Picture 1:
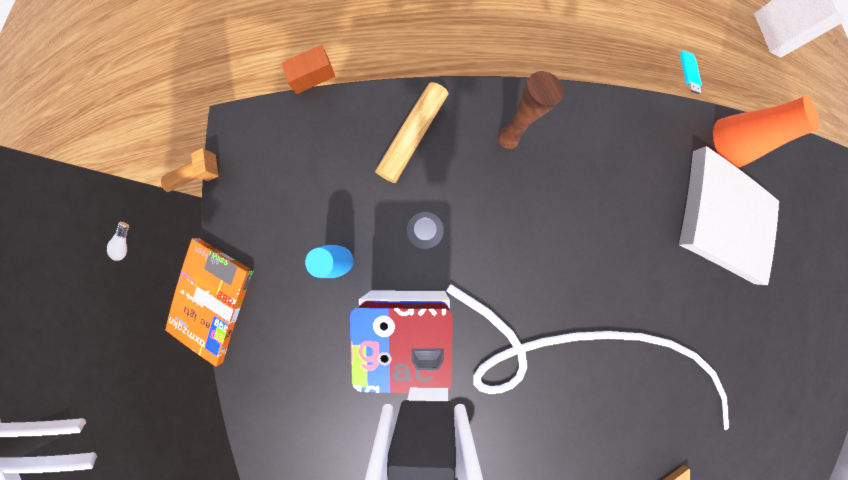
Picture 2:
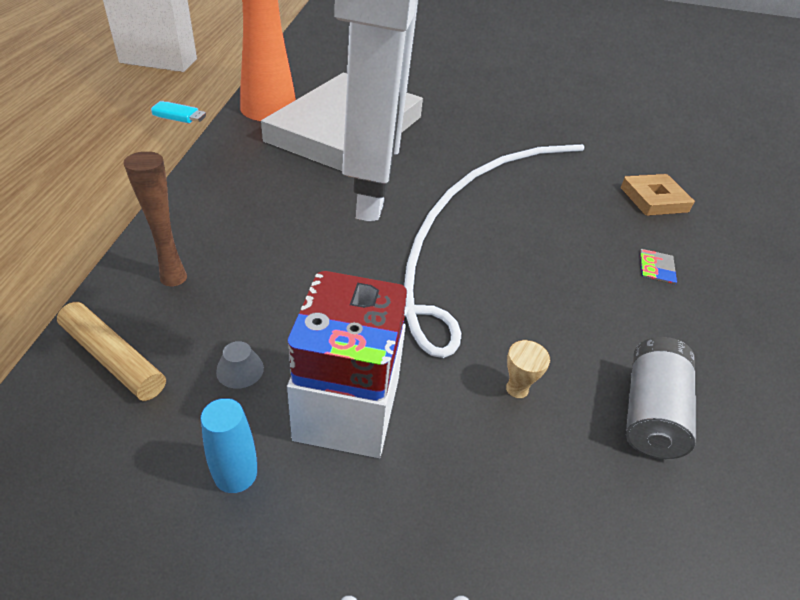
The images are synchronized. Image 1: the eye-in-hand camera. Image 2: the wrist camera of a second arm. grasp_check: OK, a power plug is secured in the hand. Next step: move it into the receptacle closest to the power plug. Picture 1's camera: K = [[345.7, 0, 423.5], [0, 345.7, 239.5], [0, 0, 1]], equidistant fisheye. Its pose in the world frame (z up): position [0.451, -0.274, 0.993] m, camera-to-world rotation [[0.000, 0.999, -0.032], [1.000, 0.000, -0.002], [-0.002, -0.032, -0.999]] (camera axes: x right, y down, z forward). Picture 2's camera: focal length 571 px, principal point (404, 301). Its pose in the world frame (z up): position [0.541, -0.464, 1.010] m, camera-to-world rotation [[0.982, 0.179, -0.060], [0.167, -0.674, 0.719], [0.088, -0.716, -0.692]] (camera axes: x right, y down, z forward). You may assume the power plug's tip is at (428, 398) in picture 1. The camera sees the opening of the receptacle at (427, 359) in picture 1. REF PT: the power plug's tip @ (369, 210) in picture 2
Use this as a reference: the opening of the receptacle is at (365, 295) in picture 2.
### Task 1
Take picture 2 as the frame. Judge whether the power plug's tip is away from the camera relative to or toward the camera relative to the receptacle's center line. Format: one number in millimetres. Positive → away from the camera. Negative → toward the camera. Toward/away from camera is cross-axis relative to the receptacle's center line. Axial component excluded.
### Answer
0.0
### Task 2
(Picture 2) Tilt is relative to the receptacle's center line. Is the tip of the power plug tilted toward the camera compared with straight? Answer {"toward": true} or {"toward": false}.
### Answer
{"toward": false}
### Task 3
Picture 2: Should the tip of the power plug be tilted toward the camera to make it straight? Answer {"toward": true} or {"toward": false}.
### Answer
{"toward": true}
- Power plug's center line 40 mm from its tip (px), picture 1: (422, 462)
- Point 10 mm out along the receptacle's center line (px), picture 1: (427, 365)
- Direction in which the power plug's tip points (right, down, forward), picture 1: [0.05, -0.01, 1.00]
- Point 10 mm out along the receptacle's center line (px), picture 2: (366, 279)
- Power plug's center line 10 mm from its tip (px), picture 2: (371, 191)
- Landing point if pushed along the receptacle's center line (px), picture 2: (365, 295)
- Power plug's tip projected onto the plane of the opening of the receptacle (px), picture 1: (427, 359)
